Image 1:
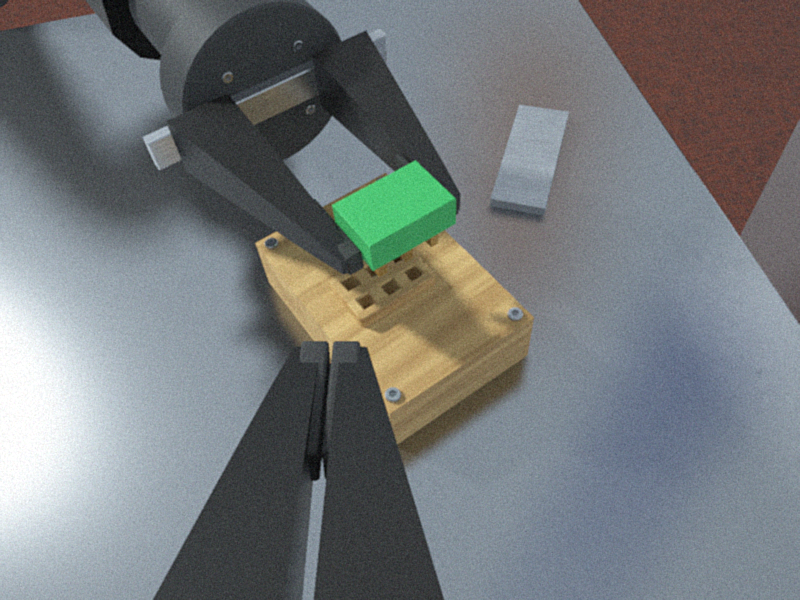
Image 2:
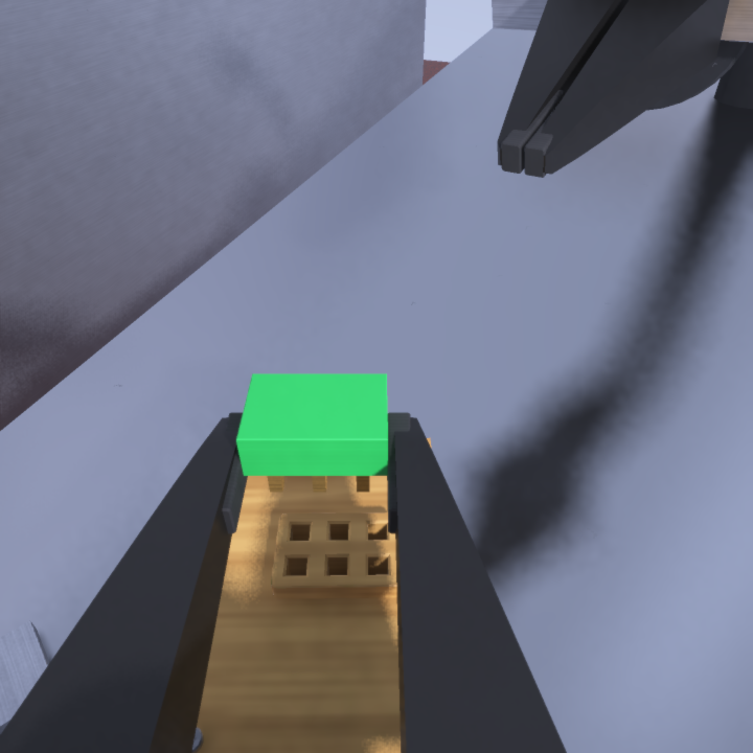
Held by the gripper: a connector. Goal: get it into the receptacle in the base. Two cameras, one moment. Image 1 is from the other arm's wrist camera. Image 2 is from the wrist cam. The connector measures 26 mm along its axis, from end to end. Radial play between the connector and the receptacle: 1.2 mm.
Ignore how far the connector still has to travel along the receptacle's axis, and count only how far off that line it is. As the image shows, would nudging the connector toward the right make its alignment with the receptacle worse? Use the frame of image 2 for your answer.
No
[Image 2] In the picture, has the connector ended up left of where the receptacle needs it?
Yes
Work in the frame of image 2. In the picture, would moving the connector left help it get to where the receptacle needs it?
No
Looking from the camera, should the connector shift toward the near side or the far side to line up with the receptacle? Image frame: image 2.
Near side
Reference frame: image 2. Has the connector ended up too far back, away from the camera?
Yes
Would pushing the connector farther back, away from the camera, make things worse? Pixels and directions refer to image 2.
Yes
